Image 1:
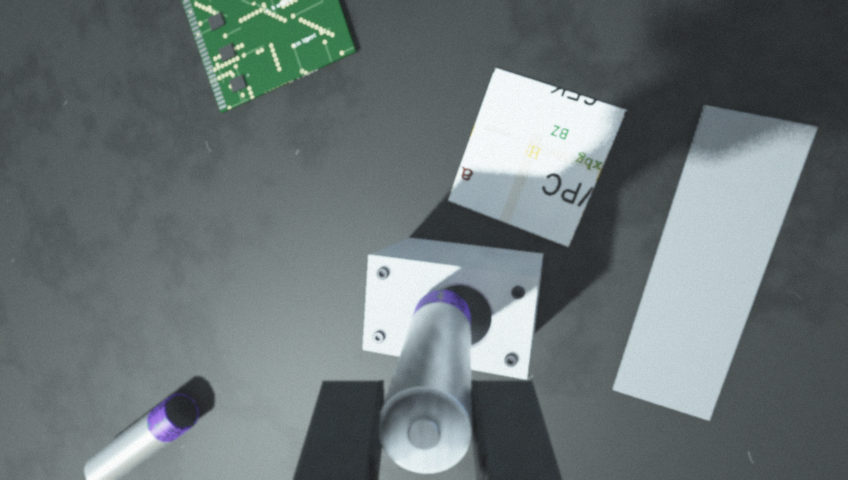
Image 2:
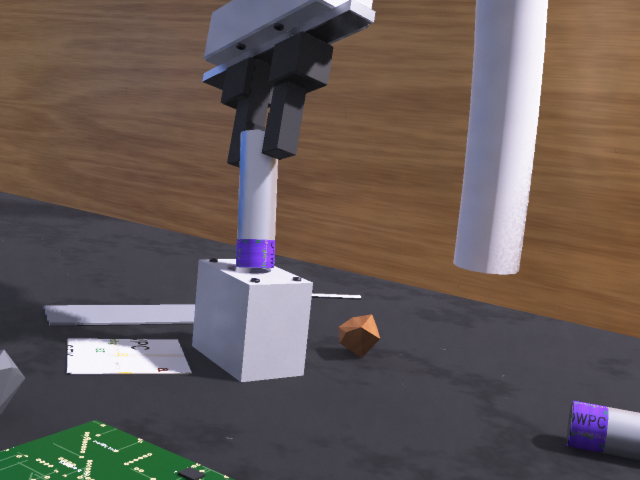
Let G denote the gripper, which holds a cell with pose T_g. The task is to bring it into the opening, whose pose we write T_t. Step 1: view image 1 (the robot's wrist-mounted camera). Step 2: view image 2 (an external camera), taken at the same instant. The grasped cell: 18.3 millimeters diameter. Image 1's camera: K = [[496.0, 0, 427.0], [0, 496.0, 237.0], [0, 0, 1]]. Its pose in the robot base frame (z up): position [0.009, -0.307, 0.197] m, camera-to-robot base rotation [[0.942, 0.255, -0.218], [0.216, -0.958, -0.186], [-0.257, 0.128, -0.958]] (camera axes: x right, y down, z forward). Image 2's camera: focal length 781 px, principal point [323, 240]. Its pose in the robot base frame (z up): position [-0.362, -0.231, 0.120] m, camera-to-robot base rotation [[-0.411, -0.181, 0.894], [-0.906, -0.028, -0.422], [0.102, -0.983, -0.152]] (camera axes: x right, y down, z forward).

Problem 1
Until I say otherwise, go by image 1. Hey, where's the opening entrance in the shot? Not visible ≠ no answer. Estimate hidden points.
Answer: [460, 316]
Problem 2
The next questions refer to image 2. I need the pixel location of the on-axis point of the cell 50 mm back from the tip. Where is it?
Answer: [258, 163]
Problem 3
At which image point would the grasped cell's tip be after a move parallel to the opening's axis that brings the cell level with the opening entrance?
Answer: [254, 271]
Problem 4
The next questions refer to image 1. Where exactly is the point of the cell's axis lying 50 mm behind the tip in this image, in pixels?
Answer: [430, 393]
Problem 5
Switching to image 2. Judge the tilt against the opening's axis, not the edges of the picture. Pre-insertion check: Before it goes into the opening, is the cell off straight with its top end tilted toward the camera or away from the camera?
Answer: Its top end is tilted 10° away from the camera.
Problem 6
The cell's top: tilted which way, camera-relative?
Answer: Away from the camera.
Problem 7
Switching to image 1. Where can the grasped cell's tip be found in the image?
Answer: [441, 316]
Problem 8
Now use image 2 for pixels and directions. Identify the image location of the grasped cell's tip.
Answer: [255, 267]
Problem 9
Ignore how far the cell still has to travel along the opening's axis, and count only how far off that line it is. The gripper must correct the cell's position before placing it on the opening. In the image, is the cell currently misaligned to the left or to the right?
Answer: To the right
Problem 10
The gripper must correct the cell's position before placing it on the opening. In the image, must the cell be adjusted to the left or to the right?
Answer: To the left
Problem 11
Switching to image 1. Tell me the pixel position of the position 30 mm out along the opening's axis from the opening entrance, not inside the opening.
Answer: [437, 348]
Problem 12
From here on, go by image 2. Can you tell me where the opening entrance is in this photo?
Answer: [248, 268]
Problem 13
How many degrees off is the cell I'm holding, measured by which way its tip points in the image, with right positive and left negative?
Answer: 3°
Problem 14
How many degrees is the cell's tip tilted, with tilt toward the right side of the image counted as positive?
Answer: 3°
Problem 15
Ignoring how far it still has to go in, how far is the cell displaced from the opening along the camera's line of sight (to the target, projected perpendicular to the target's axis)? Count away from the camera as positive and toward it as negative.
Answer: -4.7 mm
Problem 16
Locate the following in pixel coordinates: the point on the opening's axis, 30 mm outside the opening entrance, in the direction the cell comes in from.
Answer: [254, 207]
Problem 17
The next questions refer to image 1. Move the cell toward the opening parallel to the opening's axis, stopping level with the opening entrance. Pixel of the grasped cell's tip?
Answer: [443, 315]
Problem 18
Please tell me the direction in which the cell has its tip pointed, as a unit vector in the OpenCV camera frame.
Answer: [0.08, -0.18, 0.98]
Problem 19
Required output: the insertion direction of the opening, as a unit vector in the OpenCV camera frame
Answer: [0.26, -0.13, 0.96]
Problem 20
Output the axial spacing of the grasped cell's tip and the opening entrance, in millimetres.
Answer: 1.7 mm
